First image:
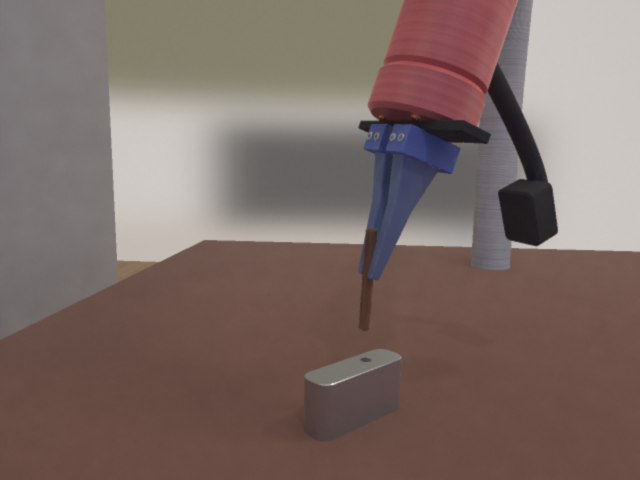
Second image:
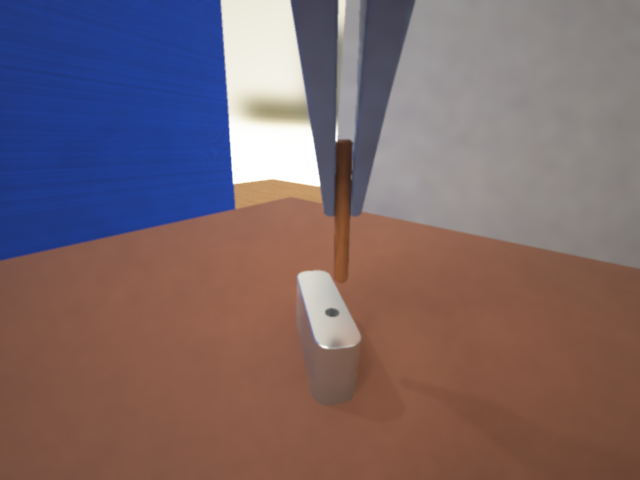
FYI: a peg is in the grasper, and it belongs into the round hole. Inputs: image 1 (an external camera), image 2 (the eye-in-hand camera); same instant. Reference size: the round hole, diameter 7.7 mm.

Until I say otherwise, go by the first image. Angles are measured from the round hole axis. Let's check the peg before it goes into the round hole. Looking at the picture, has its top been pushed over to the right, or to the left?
Right
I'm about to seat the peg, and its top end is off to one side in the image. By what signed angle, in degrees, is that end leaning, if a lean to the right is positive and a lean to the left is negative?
3°
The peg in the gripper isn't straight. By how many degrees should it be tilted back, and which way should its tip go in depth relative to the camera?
2°, tip toward the camera
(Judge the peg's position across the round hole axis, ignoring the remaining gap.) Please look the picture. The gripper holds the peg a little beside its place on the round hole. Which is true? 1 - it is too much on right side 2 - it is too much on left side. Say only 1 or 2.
2
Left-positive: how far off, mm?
1.6 mm
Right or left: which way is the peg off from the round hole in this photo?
It's off to the left.
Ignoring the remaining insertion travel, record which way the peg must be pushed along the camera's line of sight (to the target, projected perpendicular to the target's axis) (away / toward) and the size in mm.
Toward, 2.8 mm
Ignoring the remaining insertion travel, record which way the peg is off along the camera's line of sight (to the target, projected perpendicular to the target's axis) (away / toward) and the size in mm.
Away, 2.8 mm
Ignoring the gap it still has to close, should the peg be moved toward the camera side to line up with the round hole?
Yes
